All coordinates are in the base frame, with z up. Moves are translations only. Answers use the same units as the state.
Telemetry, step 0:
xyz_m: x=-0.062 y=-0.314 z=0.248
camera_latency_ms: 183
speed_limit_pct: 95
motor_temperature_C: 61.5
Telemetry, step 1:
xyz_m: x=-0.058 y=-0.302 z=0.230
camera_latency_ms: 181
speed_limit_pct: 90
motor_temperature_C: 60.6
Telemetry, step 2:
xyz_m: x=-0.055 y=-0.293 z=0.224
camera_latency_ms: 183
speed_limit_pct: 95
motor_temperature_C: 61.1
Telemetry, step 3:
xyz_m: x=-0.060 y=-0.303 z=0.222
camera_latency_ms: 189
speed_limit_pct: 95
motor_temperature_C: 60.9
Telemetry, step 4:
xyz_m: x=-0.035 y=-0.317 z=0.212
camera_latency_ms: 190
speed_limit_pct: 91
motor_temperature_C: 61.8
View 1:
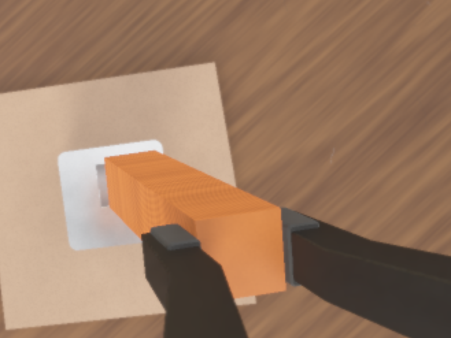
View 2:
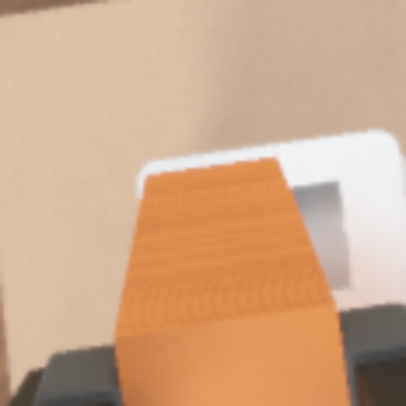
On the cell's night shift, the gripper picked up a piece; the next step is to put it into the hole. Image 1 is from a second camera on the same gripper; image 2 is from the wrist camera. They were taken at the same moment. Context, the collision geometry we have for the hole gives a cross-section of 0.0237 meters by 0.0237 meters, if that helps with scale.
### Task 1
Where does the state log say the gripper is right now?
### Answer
x=-0.035 y=-0.317 z=0.212

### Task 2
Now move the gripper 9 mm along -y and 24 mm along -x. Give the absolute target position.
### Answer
x=-0.059 y=-0.326 z=0.212

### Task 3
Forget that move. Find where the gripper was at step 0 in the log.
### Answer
x=-0.062 y=-0.314 z=0.248

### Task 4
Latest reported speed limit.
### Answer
91%
